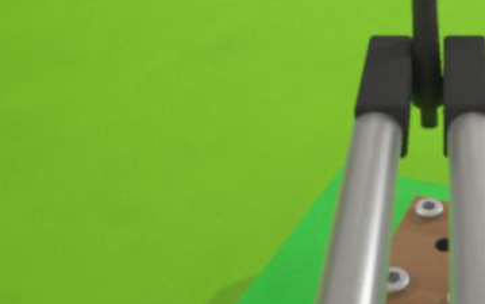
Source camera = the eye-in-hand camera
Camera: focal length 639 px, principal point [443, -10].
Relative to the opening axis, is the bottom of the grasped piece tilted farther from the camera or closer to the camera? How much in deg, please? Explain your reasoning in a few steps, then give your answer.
If it were straight, the grasped piece would be seen about 58° from end-on
It's seen about 64° from end-on
Its rear end leans 64 - 58 = 6° farther from the camera, so its bottom points closer to the camera
Answer: 6° closer

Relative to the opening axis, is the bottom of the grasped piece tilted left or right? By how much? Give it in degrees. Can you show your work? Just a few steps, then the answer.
Bottom at [429, 125]
20 mm back along its center line: [426, 40]
If it were straight, that would be at [428, 43]
The difference has a component of 2.9 px left
At about 4.67 px/mm, that's 2.9 / 4.67 = 0.6 mm
Its rear end leans asin(0.6 / 20) = 2° that way, so its bottom points right
Answer: 2° right

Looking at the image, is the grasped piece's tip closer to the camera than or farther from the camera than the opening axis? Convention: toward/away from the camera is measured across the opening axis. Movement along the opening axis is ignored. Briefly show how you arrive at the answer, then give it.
Bottom at [429, 125], opening at [444, 245]
Gap along the axis ≈ 27.5 mm
Pushed straight in, it lands at [430, 226]
Its miss has a component of 19.0 px farther from the camera
Scale that way ≈ 2.99 px/mm
Offset = 19.0 / 2.99 = 6.4 mm
Answer: Farther

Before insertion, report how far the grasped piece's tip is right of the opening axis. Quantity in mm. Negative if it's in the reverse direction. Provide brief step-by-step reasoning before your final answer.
Bottom at [429, 125], opening at [444, 245]
Gap along the axis ≈ 27.5 mm
Pushed straight in, it lands at [430, 226]
Its miss has a component of 14.3 px left
Scale that way ≈ 4.29 px/mm
Offset = 14.3 / 4.29 = 3.3 mm
Answer: -3.3

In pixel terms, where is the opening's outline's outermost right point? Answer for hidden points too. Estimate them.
[454, 244]

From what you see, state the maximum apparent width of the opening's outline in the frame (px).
20

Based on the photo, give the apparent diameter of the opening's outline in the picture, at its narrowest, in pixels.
14

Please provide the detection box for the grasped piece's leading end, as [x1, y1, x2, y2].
[420, 121, 438, 129]

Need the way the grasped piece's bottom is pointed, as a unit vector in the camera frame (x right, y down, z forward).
[0.03, 0.97, 0.24]

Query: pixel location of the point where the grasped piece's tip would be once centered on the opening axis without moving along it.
[444, 141]

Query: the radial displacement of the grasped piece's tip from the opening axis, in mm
7.2
